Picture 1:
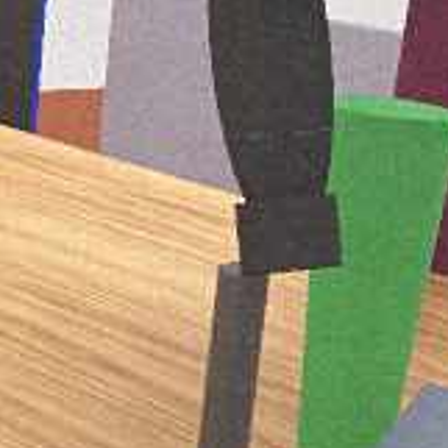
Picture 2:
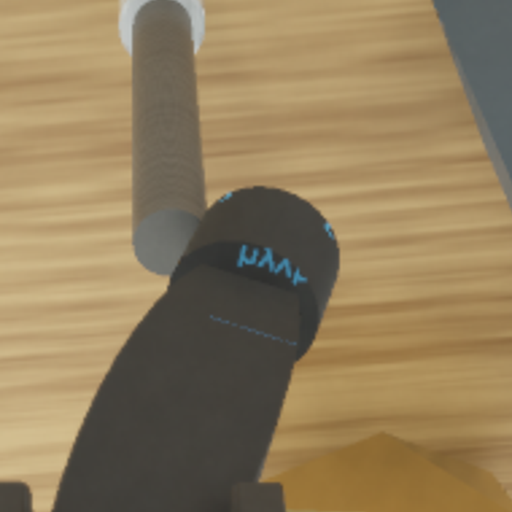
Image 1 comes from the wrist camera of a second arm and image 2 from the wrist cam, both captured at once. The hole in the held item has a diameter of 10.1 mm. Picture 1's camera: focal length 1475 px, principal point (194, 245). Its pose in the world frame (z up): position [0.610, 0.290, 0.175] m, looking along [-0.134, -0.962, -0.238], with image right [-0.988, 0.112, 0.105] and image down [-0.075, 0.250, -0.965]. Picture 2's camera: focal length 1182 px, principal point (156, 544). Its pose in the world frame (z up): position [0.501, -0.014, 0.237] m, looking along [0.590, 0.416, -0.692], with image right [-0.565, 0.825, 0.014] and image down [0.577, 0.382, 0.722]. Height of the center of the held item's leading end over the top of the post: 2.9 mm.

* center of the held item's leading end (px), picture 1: (292, 270)
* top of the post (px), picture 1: (244, 269)
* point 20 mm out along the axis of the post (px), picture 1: (257, 161)
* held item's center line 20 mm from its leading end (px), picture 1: (280, 157)
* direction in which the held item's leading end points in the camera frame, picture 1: [0.10, 0.99, 0.00]
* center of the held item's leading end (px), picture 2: (267, 253)
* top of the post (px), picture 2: (171, 243)
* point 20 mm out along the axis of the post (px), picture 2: (175, 341)
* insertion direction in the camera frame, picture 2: [-0.01, -0.72, 0.69]
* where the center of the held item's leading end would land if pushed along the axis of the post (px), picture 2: (265, 240)
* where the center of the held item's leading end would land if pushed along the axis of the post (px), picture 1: (290, 286)
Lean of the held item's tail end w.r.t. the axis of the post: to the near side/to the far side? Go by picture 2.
near side
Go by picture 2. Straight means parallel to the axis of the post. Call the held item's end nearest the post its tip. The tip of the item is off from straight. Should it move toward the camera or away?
toward
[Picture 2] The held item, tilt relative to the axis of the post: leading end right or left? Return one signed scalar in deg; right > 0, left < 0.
18
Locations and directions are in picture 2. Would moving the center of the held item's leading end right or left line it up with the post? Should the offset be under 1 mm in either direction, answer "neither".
left
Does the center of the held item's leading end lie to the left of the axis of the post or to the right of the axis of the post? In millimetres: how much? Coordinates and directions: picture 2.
right, 11.6 mm
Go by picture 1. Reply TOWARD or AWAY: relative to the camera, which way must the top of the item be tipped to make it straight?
TOWARD
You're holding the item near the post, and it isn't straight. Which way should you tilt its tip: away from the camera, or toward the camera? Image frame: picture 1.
away
